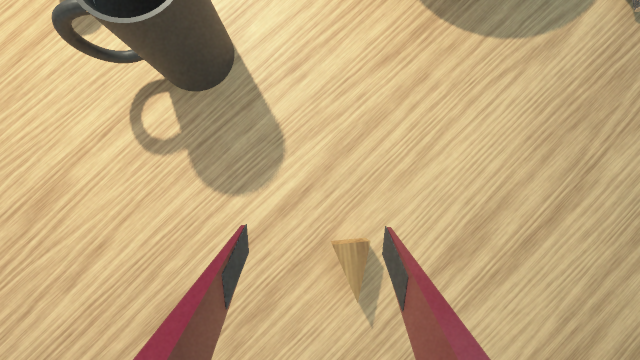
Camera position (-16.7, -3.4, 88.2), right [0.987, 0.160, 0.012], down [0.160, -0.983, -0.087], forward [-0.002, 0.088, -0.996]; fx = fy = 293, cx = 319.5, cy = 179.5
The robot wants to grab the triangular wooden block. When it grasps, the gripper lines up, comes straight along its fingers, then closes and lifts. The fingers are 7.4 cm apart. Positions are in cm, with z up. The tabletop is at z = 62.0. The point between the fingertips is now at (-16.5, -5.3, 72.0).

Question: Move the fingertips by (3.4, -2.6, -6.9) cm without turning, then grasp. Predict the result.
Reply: A finger catches its edge, and pushes it aside.

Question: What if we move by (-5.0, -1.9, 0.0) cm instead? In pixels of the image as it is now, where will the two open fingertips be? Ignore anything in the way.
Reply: (151, 258) and (288, 260)

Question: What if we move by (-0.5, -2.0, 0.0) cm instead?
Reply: (232, 274) and (369, 276)

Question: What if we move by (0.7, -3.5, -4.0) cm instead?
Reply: (262, 285) and (372, 287)

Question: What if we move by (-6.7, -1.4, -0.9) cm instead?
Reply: (131, 243) and (261, 244)

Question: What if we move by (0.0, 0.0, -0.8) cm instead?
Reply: (251, 237) and (380, 238)

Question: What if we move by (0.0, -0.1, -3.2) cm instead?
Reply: (259, 235) and (371, 236)

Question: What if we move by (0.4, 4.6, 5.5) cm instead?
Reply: (246, 131) and (443, 135)
